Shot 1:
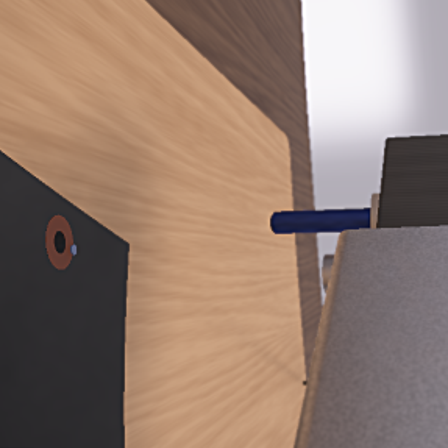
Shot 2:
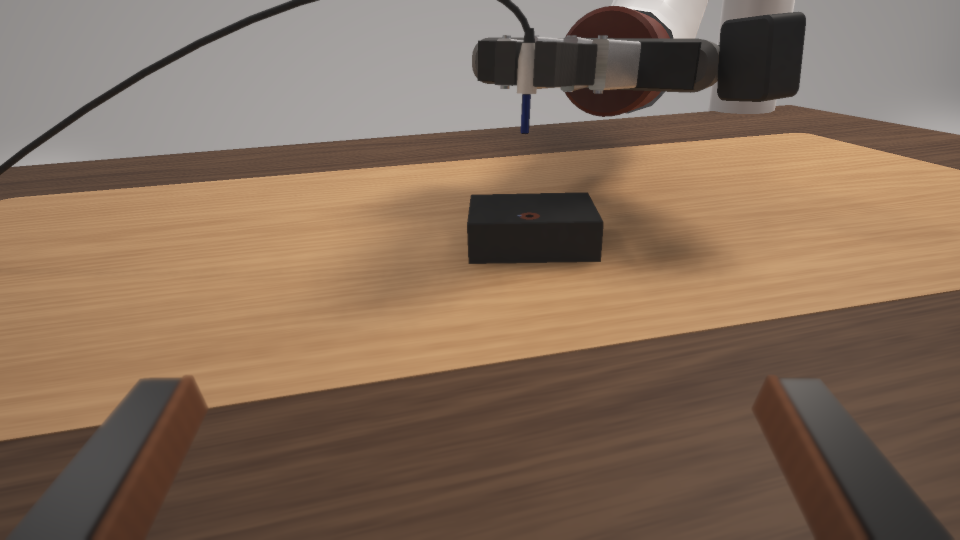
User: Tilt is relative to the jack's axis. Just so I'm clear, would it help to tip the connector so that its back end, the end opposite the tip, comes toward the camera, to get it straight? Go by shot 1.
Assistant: No
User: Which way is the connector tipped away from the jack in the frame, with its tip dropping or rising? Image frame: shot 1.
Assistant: rising
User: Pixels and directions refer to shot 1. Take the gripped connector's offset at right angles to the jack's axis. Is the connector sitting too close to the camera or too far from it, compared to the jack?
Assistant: Too far
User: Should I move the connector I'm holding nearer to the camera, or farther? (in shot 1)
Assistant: I should move it nearer.
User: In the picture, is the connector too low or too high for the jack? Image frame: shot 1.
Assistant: It's too high in the picture.
